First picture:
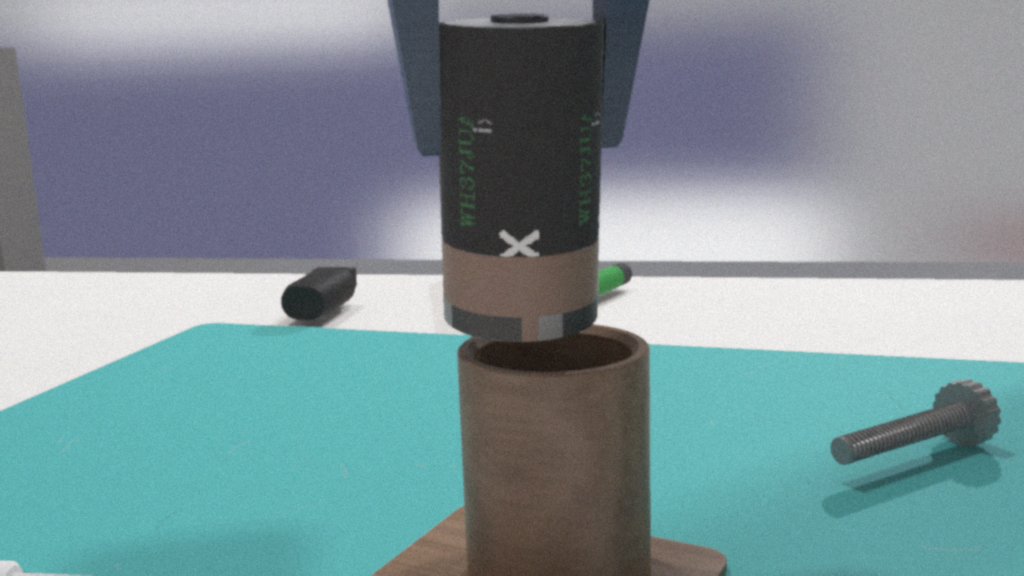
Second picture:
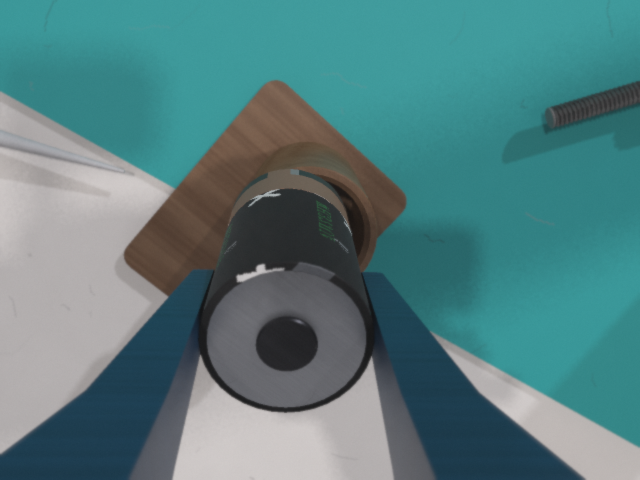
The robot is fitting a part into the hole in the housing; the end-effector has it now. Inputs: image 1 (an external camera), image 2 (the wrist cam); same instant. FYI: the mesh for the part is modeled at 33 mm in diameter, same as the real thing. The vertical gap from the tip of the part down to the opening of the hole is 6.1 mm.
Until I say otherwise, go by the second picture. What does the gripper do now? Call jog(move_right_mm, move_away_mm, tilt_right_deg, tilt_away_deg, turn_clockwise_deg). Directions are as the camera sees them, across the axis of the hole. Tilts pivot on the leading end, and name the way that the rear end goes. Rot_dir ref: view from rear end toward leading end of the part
jog(5.6, 4.8, 0, -5, 0)
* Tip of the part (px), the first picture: (520, 315)
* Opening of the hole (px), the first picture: (552, 346)
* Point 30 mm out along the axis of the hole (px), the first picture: (549, 205)
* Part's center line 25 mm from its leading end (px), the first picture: (520, 201)
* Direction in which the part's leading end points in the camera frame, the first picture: [0.01, 0.95, 0.31]
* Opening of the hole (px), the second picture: (308, 235)
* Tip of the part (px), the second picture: (289, 225)
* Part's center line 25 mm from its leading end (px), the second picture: (288, 262)
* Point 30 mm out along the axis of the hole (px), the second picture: (311, 269)
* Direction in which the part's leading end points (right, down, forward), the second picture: [-0.04, -0.38, 0.92]
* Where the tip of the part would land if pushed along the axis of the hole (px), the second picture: (289, 219)
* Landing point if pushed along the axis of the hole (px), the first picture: (521, 342)
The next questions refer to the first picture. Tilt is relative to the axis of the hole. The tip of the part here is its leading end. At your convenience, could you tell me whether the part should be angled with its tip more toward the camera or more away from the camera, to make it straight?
Toward
